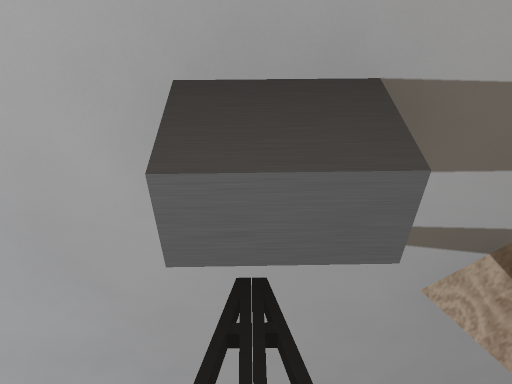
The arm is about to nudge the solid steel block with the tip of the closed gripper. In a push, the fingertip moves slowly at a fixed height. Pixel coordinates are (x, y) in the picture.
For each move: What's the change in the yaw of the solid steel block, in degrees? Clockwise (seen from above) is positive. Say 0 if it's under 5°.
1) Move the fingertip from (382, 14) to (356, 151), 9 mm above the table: 33
